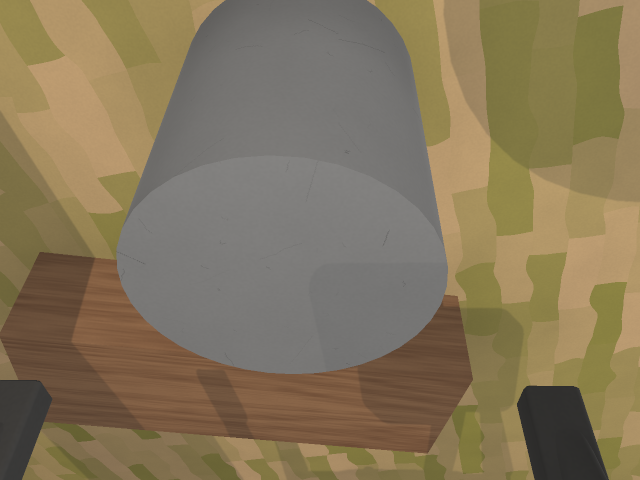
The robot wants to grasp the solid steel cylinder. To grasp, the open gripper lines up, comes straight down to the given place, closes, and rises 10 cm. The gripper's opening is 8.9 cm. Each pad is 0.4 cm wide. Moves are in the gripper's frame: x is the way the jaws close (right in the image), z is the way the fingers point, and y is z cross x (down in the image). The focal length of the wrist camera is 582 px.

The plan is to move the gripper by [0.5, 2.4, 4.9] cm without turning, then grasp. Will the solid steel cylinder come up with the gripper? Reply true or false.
false

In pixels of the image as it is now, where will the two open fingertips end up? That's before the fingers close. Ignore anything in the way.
[155, 278] and [477, 280]

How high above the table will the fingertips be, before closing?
5.2 cm
